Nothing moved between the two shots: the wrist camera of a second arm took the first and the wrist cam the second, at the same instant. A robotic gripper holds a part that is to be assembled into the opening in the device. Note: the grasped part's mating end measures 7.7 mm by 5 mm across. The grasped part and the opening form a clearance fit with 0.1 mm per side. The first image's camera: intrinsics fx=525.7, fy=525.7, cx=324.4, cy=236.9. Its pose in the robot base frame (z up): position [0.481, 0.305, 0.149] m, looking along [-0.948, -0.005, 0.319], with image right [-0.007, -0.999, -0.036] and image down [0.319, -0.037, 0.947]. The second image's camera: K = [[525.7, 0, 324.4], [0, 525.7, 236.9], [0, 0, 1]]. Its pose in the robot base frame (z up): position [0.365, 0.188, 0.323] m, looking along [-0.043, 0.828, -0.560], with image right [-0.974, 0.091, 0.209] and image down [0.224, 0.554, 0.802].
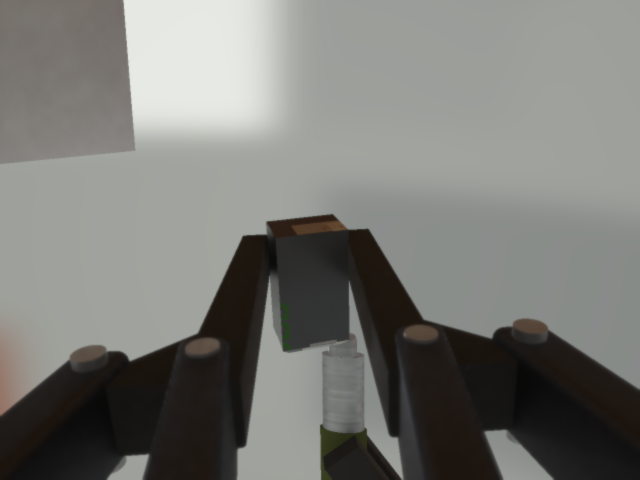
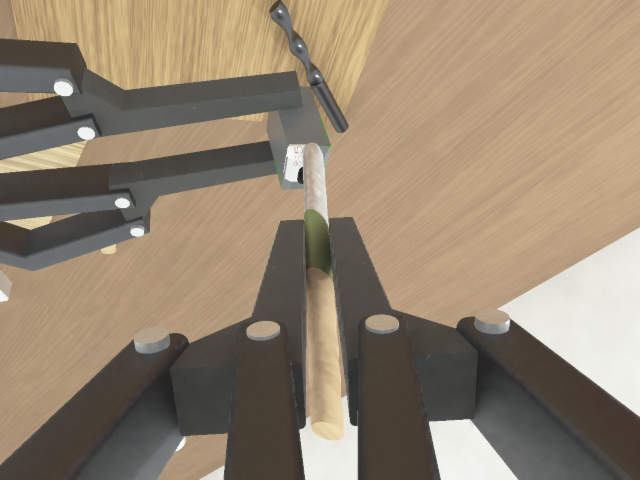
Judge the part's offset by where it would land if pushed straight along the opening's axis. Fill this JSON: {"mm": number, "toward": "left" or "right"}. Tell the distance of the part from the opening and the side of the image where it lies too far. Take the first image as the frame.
{"mm": 9, "toward": "right"}

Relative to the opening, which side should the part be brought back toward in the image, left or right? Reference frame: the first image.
Left

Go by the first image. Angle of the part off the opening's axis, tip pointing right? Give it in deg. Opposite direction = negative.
1

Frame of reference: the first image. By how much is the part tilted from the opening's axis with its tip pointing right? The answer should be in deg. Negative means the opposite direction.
1

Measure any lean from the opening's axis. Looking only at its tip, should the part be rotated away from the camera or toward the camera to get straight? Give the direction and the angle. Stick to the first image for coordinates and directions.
Toward the camera, 10°

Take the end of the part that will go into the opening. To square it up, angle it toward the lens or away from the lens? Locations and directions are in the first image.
Toward the lens

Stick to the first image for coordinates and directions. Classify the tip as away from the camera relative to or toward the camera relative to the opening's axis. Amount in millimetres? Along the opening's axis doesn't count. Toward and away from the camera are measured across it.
Away, 3 mm

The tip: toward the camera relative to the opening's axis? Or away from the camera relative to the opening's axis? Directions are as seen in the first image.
Away

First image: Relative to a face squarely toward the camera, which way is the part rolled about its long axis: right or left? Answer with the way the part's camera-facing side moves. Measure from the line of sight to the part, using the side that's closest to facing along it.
Left

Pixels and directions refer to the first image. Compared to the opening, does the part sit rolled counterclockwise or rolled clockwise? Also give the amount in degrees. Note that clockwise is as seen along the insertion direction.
Counterclockwise, 27 deg

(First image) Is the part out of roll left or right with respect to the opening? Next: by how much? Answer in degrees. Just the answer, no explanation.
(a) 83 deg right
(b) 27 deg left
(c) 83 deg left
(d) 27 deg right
b

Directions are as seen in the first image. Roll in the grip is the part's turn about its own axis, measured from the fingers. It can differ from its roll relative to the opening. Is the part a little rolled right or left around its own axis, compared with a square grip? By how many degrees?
Left, 16 deg

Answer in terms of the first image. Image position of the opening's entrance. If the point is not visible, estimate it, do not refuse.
(308, 340)

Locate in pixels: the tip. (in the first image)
(342, 335)

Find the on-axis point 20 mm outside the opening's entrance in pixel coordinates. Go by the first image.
(310, 403)

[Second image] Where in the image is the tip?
(312, 151)

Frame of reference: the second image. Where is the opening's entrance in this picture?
(306, 174)

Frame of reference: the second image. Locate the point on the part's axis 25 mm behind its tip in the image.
(316, 219)

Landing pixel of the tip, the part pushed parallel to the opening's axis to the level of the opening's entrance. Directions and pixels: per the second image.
(312, 149)

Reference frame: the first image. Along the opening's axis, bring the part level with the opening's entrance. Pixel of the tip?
(342, 333)
